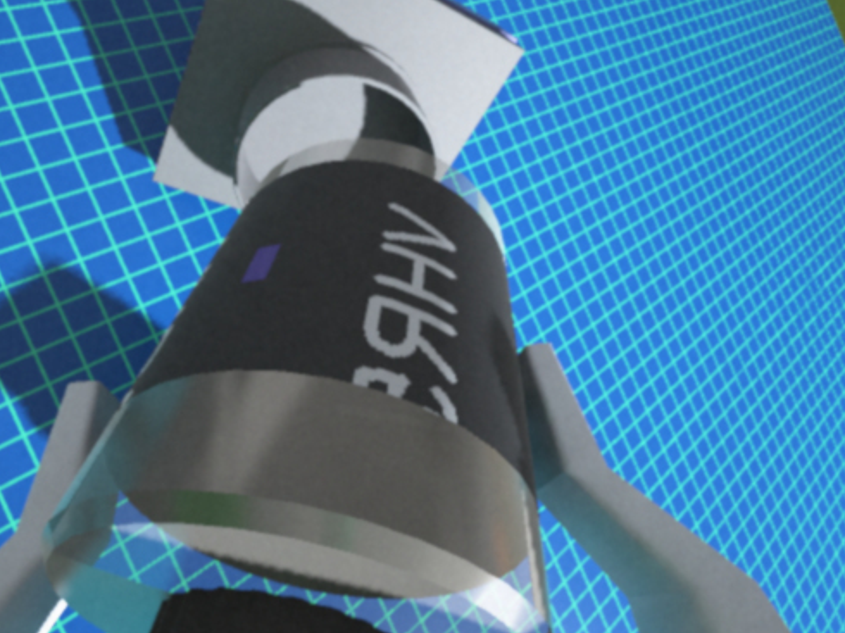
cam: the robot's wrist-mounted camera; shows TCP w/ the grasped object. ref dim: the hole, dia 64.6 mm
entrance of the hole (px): (338, 178)
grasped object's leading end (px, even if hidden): (370, 252)
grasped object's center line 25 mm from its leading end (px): (354, 327)
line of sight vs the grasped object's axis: 39°
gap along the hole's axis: 45.8 mm
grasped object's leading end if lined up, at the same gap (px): (352, 268)
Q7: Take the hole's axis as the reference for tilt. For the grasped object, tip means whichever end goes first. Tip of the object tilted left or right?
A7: Right
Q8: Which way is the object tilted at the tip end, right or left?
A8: Right
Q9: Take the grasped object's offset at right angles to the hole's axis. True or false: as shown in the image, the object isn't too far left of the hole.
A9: True
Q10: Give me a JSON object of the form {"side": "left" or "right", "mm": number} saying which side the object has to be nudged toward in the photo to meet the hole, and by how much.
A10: {"side": "left", "mm": 5.2}
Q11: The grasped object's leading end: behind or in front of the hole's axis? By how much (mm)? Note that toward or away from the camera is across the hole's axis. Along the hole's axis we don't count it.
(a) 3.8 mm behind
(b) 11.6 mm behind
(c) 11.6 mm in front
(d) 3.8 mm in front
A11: d
